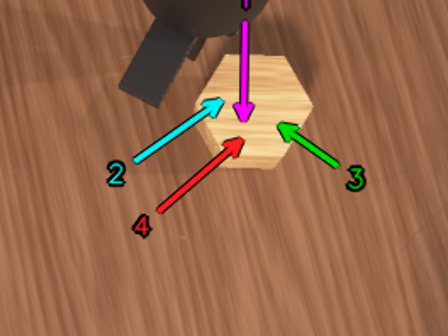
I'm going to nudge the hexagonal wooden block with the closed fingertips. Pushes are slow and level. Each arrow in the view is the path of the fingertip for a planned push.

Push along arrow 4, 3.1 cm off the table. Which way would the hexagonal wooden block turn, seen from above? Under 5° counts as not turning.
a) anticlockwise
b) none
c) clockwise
a
